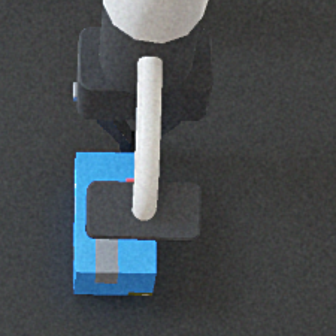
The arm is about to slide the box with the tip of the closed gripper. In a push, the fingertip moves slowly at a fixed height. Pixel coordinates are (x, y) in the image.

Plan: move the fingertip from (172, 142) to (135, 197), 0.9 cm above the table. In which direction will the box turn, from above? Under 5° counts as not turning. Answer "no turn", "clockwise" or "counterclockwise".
no turn

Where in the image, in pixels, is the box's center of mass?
(113, 223)

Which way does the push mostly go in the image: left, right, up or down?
down
